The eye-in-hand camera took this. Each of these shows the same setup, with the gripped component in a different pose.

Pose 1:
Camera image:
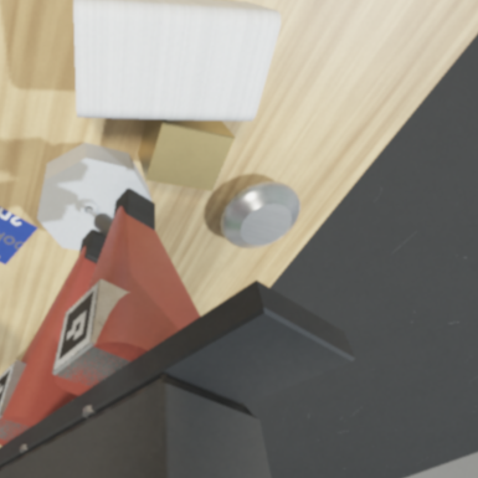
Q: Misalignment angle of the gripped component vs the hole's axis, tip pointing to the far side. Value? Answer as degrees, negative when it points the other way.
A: 12

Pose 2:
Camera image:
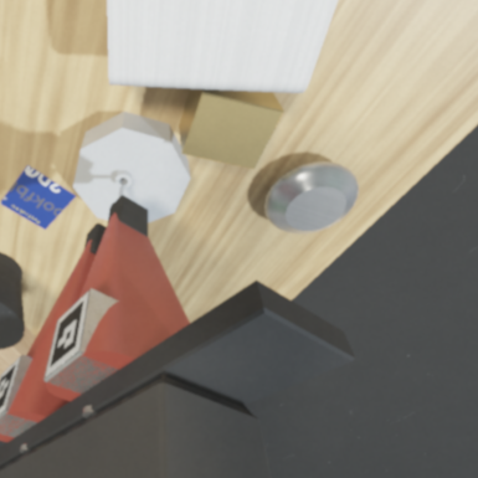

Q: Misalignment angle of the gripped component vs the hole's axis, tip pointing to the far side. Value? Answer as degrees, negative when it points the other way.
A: 0

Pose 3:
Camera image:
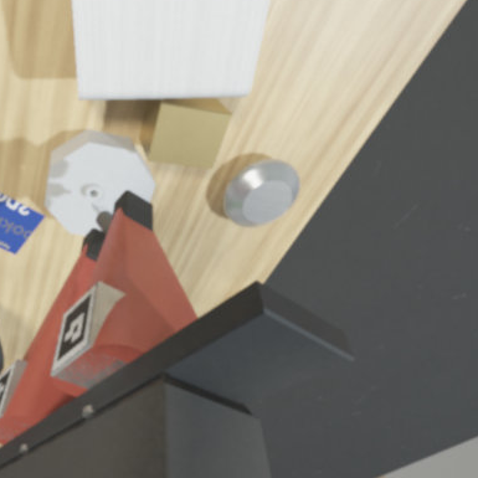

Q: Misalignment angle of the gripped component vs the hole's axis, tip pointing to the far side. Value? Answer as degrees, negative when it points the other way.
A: 8

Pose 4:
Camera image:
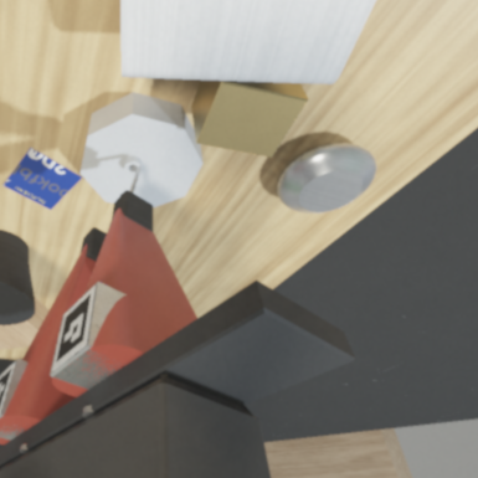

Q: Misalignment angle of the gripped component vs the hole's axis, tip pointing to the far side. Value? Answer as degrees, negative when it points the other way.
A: -13

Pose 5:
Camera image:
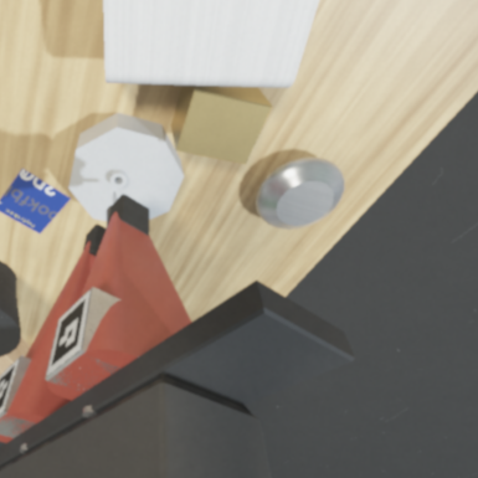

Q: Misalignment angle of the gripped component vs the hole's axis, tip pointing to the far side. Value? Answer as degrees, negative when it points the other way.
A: 4

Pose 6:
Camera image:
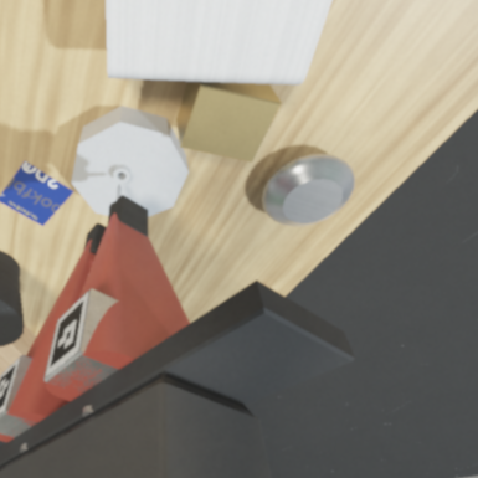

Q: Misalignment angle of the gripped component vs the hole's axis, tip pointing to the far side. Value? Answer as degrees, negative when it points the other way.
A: 0

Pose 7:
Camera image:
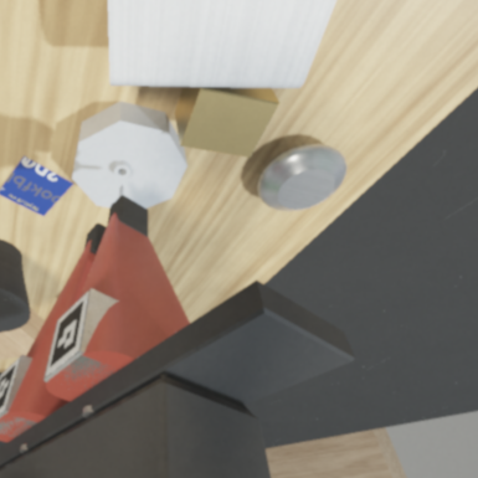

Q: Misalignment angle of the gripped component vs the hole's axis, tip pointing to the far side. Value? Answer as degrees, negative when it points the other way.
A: 6

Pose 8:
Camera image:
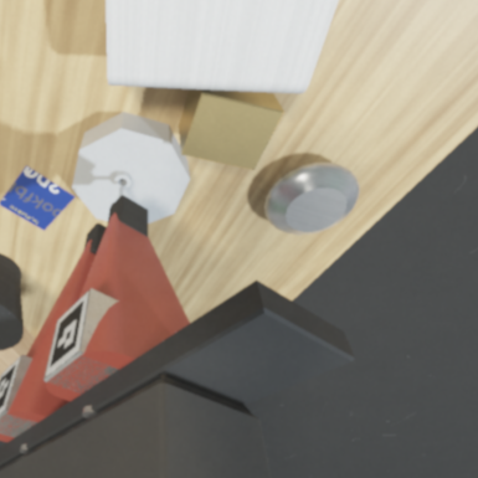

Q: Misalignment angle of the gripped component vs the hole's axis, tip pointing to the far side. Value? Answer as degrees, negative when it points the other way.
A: 0
